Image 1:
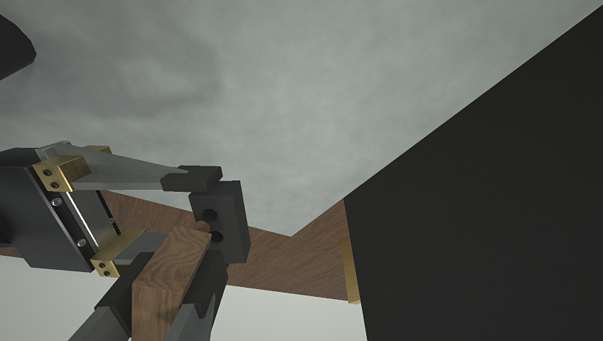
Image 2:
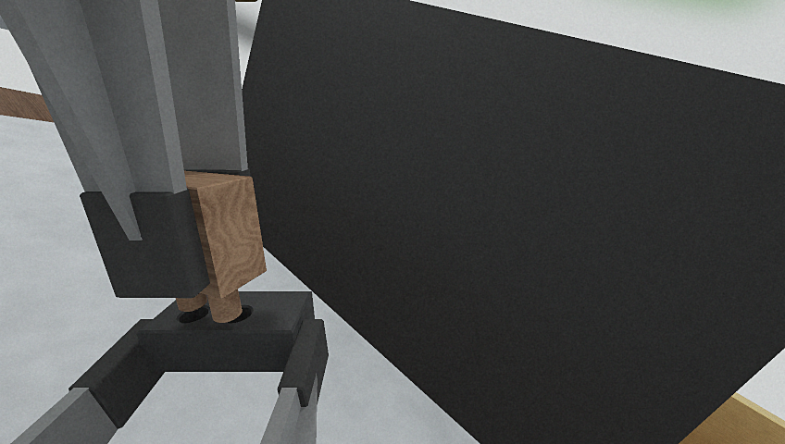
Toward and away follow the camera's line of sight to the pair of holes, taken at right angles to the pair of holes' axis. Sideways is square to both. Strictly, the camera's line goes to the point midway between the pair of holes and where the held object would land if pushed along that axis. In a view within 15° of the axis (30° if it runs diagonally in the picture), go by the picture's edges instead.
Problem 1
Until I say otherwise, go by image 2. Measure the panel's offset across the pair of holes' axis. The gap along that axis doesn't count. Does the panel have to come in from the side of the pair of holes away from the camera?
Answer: No
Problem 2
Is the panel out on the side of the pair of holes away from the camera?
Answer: No
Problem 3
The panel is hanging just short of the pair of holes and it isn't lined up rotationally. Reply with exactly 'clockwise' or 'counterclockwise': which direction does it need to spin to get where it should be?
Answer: counterclockwise
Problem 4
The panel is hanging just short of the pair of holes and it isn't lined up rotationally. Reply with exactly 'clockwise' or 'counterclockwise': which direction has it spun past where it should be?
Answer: clockwise
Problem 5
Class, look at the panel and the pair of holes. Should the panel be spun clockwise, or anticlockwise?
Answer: anticlockwise
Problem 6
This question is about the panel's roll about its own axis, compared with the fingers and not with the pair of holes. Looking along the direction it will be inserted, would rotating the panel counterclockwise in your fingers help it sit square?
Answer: Yes
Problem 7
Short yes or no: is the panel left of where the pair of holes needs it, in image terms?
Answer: Yes
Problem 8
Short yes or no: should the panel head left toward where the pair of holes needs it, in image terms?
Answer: No
